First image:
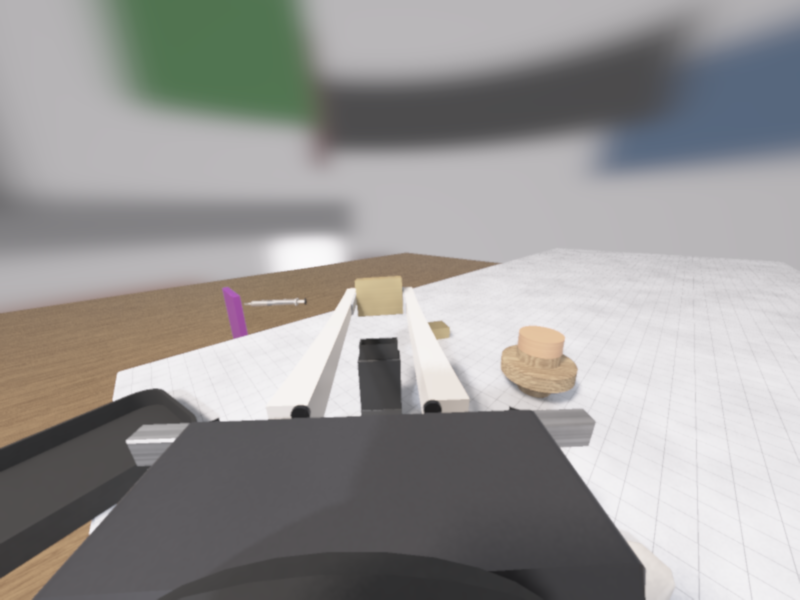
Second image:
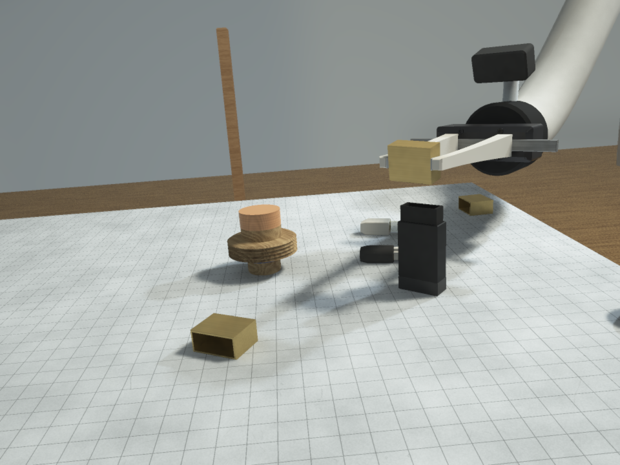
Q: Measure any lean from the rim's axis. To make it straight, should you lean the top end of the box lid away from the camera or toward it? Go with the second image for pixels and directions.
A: away
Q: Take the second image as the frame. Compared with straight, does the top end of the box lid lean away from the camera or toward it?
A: toward
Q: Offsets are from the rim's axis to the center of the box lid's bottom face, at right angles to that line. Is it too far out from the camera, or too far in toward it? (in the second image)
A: Too far in toward the camera, 3 mm.
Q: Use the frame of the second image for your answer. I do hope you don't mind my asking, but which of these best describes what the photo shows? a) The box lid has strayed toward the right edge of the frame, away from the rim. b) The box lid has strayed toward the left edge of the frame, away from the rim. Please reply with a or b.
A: b
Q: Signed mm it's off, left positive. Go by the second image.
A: 4 mm
